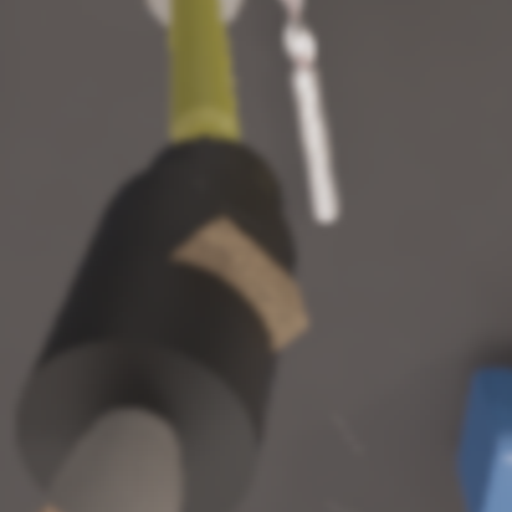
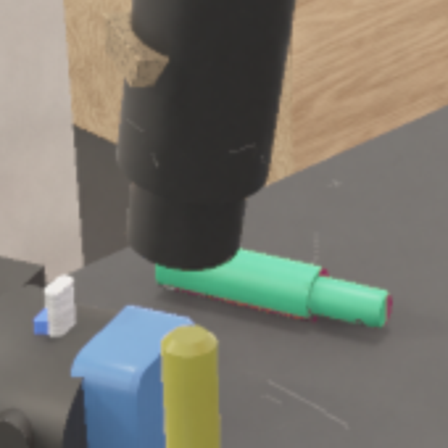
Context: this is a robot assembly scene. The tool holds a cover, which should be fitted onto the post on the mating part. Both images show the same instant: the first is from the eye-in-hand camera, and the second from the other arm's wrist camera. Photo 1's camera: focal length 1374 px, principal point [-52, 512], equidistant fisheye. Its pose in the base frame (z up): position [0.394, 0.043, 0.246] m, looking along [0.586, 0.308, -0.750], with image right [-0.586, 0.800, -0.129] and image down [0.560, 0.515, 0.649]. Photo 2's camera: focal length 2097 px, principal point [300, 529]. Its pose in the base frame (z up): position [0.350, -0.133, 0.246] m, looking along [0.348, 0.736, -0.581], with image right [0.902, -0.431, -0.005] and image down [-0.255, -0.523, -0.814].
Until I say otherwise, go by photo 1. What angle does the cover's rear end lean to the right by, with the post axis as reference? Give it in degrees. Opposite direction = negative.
-10

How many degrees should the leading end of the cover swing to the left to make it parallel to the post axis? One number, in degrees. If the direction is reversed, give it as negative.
10
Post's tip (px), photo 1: [206, 142]
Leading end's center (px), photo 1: [212, 198]
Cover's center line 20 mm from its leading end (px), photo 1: [181, 298]
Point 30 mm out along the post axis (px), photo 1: [215, 281]
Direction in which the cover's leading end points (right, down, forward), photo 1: [0.29, -0.63, 0.72]
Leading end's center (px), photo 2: [182, 240]
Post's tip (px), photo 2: [188, 334]
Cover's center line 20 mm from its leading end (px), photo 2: [200, 100]
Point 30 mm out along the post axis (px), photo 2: [179, 121]
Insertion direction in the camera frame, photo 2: [0.01, 0.81, 0.58]
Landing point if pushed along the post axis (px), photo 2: [186, 334]
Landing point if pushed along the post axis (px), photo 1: [208, 141]
